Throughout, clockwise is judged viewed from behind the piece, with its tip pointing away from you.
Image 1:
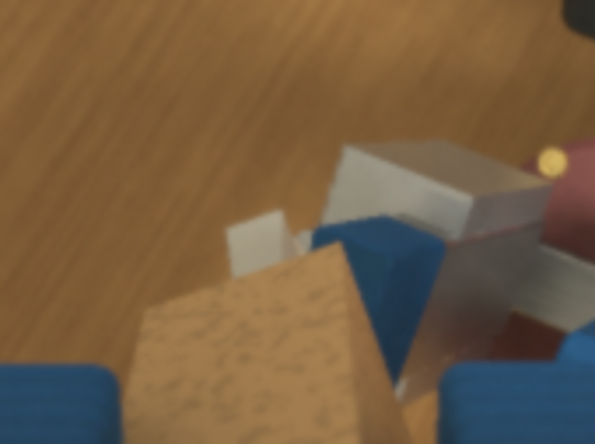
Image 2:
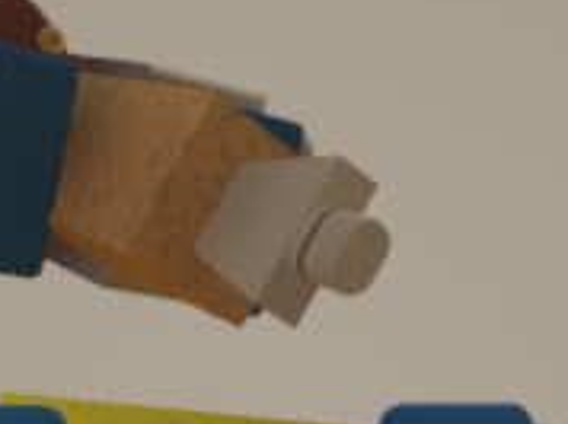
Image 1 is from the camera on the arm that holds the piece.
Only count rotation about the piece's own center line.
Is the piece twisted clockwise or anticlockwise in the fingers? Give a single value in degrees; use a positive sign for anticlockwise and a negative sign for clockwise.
19.9
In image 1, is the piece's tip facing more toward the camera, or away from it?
Away
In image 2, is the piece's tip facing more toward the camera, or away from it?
Toward
